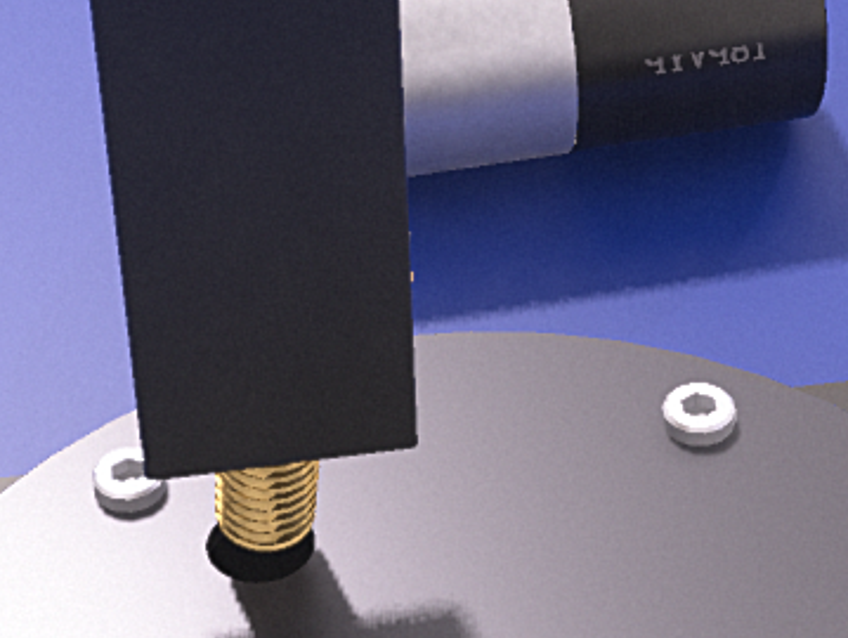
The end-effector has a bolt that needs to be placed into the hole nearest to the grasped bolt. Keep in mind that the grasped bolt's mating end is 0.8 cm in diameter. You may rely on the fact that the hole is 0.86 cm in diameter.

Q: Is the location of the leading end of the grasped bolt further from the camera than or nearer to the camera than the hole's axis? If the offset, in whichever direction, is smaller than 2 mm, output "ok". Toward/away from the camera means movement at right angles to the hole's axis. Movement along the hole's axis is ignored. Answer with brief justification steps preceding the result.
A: Lower end at (265, 513), hole at (260, 543)
Gap along the axis ≈ 3.5 mm
Pushed straight in, it lands at (268, 546)
Its miss has a component of 3.7 px nearer to the camera
Scale that way ≈ 9.11 px/mm
Offset = 3.7 / 9.11 = 0.4 mm
=> ok
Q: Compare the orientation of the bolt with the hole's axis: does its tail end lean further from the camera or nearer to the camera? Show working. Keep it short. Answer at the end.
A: If it were straight, the bolt would be seen about 46° from end-on
It's seen about 39° from end-on
Its tail end leans 46 - 39 = 7° nearer to the camera, so its lower end points further from the camera
=> Nearer
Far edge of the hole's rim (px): (257, 505)
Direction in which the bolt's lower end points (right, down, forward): [-0.07, 0.73, 0.69]
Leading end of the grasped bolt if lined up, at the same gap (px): (257, 510)
